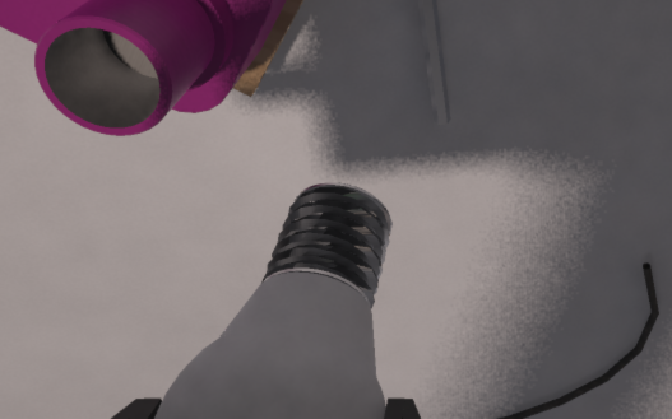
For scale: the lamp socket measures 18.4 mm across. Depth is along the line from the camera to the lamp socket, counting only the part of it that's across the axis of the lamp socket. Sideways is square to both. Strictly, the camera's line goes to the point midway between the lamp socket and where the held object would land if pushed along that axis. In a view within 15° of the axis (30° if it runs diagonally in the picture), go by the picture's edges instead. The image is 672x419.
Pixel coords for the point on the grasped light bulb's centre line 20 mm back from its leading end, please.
(307, 328)

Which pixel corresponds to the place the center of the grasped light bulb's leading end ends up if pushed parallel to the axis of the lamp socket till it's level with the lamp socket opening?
(349, 193)

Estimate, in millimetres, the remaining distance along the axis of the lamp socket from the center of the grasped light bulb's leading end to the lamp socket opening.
6 mm

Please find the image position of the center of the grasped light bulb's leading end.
(342, 215)

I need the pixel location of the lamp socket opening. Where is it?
(102, 79)

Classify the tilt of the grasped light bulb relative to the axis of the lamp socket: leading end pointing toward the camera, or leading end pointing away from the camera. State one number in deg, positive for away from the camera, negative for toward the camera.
-10

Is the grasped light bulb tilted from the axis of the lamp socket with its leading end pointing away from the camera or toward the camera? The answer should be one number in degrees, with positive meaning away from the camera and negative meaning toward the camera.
-10

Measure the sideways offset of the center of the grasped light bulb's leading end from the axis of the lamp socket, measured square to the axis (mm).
44
